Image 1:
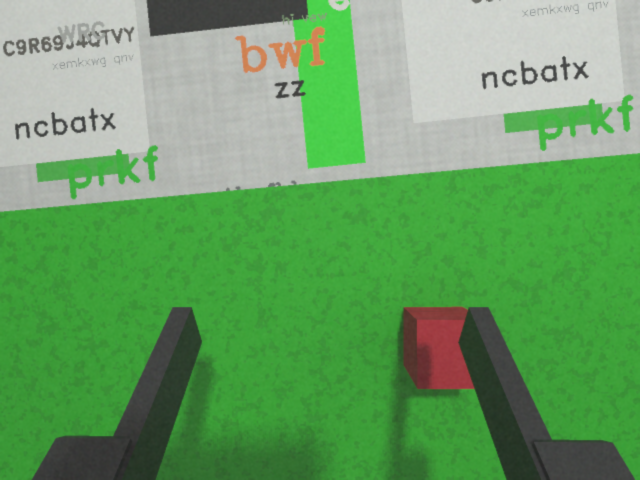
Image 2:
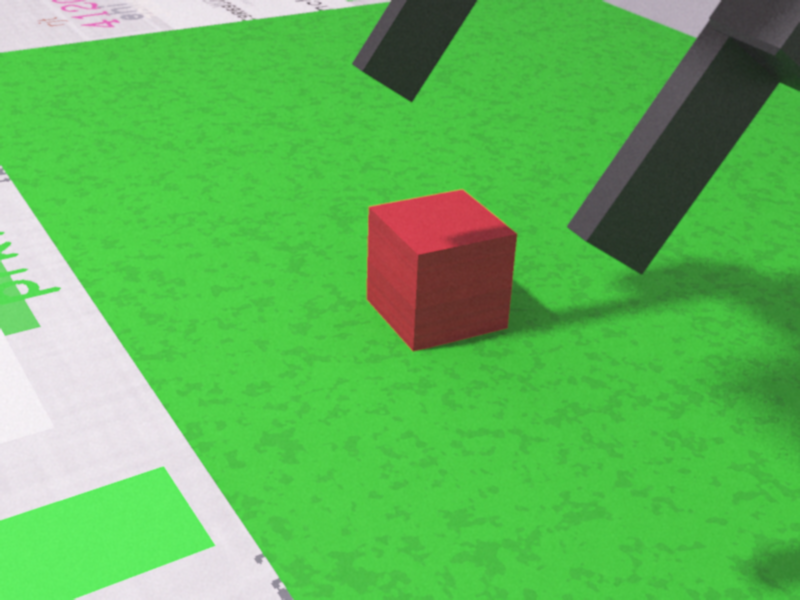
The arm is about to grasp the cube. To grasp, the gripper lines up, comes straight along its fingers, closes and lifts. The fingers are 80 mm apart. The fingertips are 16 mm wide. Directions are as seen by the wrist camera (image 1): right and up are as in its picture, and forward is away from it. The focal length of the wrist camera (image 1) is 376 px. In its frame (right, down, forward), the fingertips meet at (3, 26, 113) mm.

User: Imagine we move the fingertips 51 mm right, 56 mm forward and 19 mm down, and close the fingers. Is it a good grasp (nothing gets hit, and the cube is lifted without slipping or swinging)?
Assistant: Yes

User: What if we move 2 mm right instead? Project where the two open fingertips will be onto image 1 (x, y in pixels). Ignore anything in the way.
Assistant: (202, 324) and (468, 324)

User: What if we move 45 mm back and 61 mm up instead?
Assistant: (117, 45) and (559, 38)
